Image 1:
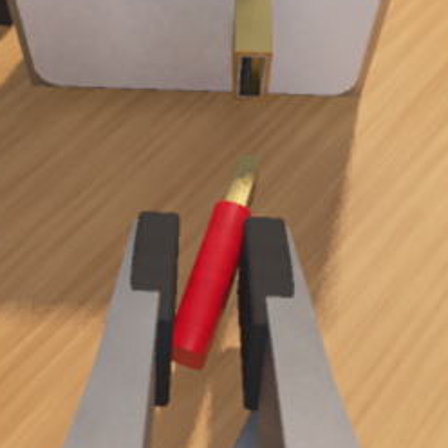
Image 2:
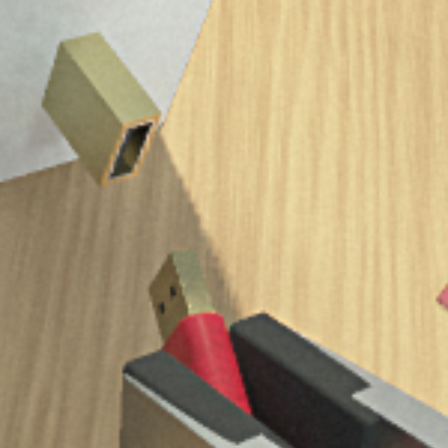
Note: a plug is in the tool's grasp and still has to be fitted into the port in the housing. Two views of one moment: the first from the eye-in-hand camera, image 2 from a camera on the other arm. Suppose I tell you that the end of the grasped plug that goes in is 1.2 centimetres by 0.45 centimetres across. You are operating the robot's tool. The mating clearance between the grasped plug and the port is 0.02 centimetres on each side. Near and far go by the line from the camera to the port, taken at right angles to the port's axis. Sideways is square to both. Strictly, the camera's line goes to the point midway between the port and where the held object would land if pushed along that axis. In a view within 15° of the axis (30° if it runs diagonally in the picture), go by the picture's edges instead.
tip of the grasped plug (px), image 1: (249, 169)
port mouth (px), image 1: (251, 77)
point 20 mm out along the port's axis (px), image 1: (252, 152)
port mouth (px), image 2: (130, 150)
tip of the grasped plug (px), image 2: (171, 268)
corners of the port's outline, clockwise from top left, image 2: (128, 128), (152, 121), (132, 171), (108, 179)
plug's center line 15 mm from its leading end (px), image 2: (194, 351)
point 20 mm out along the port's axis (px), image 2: (197, 244)
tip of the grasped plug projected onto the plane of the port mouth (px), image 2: (116, 188)
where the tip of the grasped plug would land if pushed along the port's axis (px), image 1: (249, 106)

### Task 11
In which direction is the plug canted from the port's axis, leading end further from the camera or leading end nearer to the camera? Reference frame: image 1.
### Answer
nearer

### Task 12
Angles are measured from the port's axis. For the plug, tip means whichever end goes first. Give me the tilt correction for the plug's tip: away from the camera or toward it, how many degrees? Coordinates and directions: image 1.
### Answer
Away from the camera, 4°

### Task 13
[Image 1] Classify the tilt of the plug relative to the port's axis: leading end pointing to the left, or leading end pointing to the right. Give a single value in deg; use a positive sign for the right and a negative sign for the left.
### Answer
+17

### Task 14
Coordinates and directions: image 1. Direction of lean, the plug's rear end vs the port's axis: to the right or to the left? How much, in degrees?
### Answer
left, 17°

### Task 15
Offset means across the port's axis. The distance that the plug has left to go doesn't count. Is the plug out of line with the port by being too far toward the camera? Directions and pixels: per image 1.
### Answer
No

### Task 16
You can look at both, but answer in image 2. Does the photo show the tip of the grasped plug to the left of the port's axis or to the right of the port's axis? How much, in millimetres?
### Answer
left, 6 mm

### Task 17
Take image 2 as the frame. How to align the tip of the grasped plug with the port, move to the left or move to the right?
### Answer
right

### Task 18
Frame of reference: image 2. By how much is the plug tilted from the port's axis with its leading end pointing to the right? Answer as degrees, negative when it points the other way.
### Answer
+16

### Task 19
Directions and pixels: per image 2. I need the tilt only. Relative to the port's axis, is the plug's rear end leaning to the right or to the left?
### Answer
left
